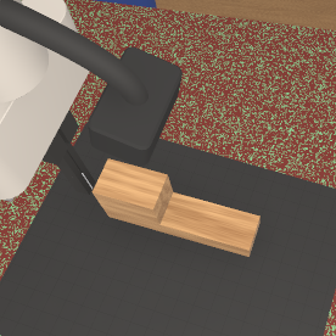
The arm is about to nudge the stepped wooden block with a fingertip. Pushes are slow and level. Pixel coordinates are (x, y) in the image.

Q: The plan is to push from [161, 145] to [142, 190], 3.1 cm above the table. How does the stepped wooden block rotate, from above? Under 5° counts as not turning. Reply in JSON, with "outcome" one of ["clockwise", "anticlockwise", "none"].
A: {"outcome": "anticlockwise"}

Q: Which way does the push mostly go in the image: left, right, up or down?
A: down
